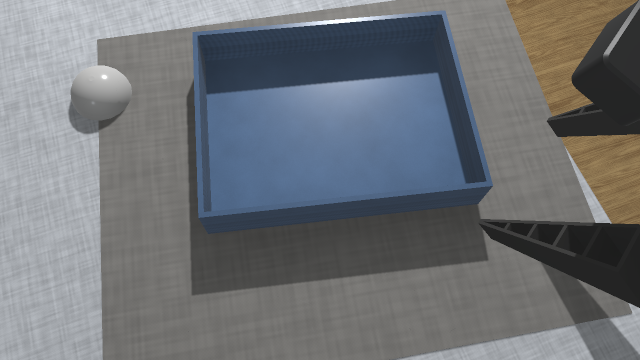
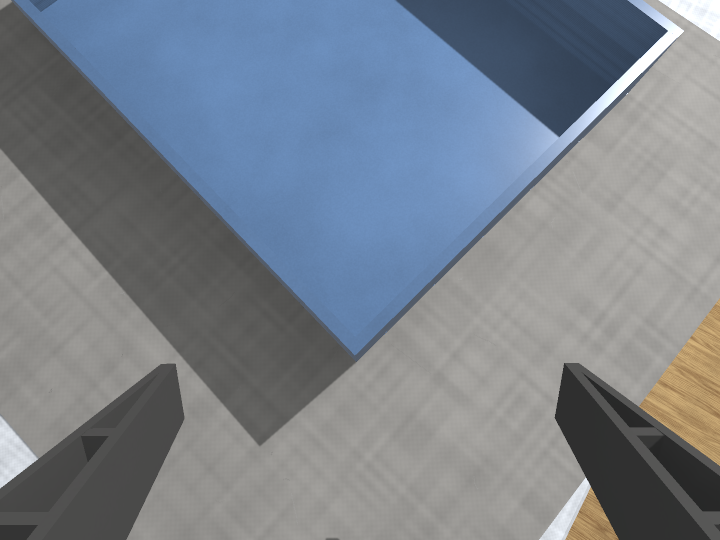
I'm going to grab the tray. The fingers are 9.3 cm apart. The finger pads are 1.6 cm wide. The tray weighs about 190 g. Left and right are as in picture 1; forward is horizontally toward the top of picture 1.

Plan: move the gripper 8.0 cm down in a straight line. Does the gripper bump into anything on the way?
Yes
